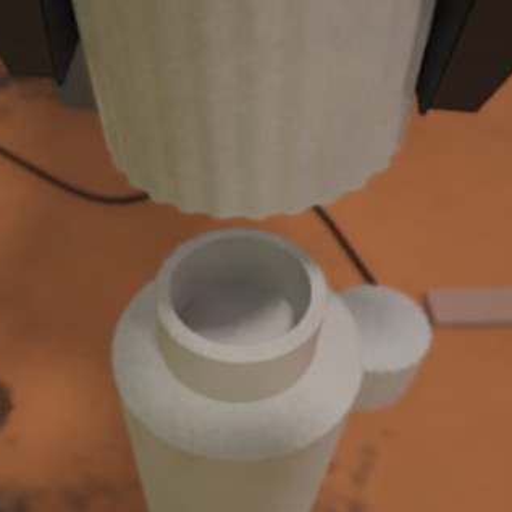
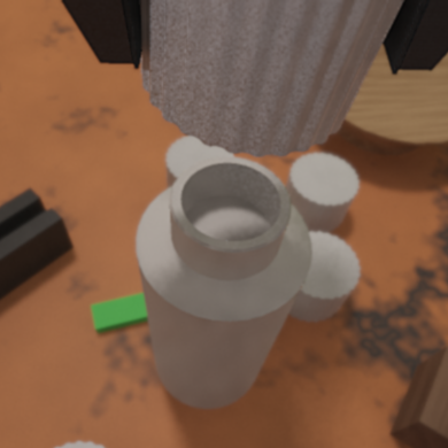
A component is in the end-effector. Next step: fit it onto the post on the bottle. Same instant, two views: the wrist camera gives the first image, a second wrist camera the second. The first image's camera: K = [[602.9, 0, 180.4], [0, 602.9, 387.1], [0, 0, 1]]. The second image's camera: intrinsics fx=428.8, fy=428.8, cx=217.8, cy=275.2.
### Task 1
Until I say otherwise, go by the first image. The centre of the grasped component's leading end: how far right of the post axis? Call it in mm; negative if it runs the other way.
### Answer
0.3
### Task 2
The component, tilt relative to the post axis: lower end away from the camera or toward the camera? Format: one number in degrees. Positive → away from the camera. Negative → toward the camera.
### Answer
-0.7
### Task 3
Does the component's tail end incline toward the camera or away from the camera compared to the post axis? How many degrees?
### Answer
away, 0.7°
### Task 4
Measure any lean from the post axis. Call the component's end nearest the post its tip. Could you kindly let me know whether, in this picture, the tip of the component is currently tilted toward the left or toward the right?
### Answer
The tip is tilted toward the right.
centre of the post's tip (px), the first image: (239, 288)
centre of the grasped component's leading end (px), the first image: (252, 116)
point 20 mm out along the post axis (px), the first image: (246, 181)
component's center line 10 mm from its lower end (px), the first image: (251, 22)
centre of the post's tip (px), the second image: (231, 199)
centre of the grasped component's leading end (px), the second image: (247, 79)
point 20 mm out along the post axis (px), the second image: (242, 125)
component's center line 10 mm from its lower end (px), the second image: (261, 15)
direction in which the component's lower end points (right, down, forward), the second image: [-0.14, 0.48, 0.86]
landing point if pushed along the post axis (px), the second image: (229, 199)
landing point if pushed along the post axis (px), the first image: (241, 288)
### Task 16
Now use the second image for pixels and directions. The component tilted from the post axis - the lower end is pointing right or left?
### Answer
left
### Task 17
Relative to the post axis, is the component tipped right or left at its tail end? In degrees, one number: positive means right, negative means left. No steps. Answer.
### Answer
3.9
